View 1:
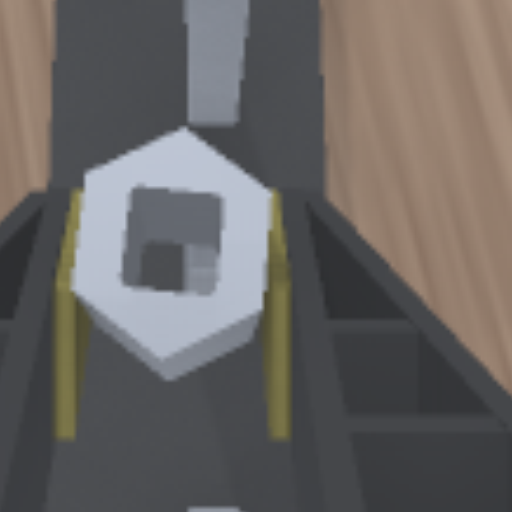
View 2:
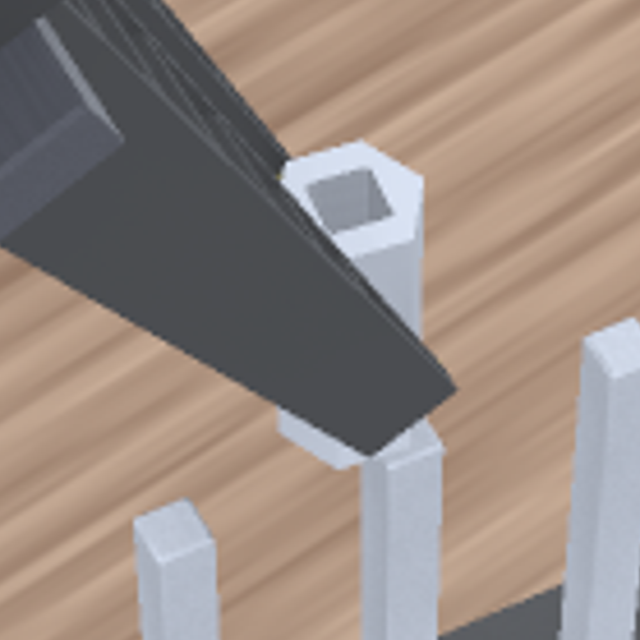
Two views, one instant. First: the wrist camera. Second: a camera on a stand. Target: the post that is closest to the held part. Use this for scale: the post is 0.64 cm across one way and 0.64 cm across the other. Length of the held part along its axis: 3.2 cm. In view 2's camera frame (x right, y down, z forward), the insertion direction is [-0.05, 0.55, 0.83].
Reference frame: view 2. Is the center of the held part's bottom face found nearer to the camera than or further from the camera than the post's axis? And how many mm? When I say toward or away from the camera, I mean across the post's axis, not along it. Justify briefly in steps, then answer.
Leading end at [348, 411], post at [403, 434]
Gap along the axis ≈ 1.9 mm
Pushed straight on, it lands at [348, 423]
Its miss has a component of 10.5 px further from the camera
Scale that way ≈ 7.75 px/mm
Offset = 10.5 / 7.75 = 1.4 mm
=> Further, 1.4 mm
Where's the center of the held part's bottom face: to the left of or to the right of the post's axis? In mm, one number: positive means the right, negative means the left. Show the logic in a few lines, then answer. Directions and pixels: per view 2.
Leading end at [348, 411], post at [403, 434]
Gap along the axis ≈ 1.9 mm
Pushed straight on, it lands at [348, 423]
Its miss has a component of 54.2 px to the left
Scale that way ≈ 9.82 px/mm
Offset = 54.2 / 9.82 = 5.5 mm
=> -5.5
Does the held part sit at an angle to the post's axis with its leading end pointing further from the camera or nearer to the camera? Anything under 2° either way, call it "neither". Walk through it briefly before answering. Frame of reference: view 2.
Leading end at [348, 411]
30 mm back along its center line: [349, 216]
If it were straight, that would be at [349, 216]
The difference has a component of 0.0 px nearer to the camera
At about 7.99 px/mm, that's 0.0 / 7.99 = 0.0 mm
Its rear end leans asin(0.0 / 30) = 0° that way
=> neither
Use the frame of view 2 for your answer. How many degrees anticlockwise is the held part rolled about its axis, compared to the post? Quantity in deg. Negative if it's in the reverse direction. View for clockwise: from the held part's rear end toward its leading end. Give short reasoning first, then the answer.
Across its leading end, its midline runs from [282, 432] to [414, 391]
Matched to the post, that would run from [285, 437] to [411, 386]
So it's rolled about 6° clockwise
=> -6
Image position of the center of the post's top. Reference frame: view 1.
[220, 235]
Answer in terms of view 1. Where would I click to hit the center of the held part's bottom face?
[177, 284]
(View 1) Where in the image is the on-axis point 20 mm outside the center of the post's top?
[223, 204]
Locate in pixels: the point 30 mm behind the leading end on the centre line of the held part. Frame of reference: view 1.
[173, 244]
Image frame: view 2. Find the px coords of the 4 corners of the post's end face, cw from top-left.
[367, 425], [414, 406], [438, 443], [391, 462]
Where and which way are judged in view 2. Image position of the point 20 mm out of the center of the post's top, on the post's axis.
[405, 308]
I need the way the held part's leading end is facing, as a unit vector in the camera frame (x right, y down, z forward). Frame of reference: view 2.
[-0.05, 0.55, 0.83]
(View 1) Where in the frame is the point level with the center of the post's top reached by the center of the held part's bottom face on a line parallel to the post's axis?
[177, 286]
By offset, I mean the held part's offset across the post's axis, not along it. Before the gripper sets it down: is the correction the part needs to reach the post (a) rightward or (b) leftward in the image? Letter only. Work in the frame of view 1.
a
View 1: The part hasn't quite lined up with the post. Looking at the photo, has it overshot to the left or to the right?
It has overshot to the left.
